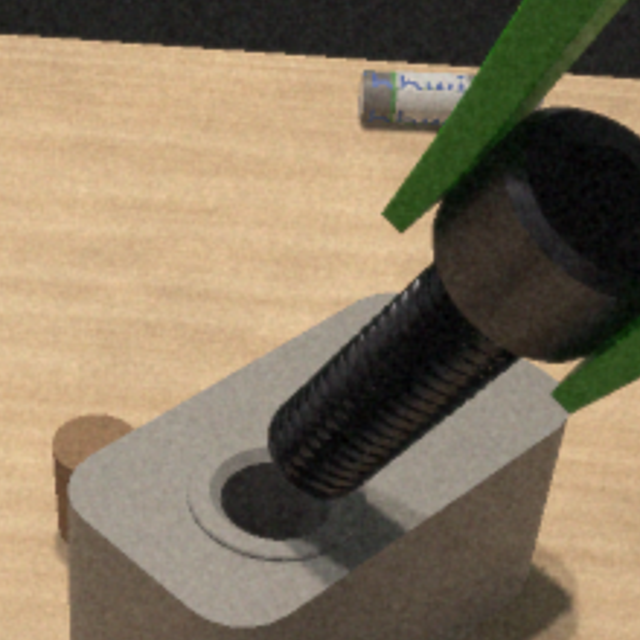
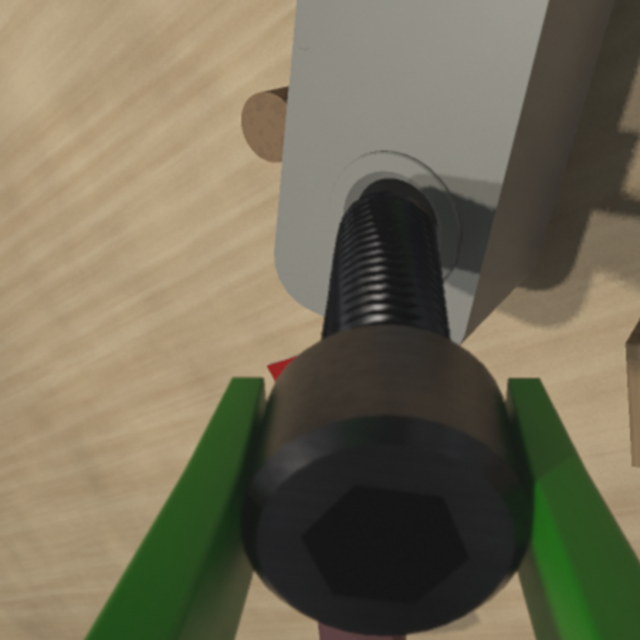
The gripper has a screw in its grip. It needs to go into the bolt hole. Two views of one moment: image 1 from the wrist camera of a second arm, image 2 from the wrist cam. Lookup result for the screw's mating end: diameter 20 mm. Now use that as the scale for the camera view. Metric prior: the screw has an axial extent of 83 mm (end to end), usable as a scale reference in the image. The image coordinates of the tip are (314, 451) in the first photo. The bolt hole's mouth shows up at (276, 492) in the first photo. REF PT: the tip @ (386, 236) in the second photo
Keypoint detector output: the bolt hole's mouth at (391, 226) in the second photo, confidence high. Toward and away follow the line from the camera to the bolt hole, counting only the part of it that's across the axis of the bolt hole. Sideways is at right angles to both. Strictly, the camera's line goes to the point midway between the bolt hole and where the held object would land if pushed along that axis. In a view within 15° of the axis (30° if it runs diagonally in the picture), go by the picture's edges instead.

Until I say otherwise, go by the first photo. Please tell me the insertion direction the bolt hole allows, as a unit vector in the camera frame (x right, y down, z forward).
[-0.01, 0.74, 0.68]

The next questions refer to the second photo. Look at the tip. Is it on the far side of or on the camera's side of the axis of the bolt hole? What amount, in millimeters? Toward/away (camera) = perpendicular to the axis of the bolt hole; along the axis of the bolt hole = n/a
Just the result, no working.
camera's side, 5.7 mm

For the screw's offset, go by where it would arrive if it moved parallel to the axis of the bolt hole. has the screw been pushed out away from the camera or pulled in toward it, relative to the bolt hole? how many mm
pulled in toward the camera, 5.7 mm

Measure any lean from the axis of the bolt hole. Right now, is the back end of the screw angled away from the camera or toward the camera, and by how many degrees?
Toward the camera, 23 degrees

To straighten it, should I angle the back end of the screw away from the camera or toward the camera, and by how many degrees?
Away from the camera, 23 degrees

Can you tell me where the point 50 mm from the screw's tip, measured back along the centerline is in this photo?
(386, 374)

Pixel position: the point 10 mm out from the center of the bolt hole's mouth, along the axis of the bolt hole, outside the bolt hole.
(367, 242)

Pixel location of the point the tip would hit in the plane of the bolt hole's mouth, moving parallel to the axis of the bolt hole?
(412, 219)

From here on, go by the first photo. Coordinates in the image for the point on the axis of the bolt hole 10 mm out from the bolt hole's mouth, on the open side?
(281, 451)

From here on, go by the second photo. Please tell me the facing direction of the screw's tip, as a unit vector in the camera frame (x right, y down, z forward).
[0.00, -0.47, 0.88]

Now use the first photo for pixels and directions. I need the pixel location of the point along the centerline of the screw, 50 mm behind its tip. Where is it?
(473, 313)

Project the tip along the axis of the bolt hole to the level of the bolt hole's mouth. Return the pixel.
(309, 497)

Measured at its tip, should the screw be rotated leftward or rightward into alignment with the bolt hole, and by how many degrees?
Rightward, 25°

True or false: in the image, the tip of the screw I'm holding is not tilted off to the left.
False
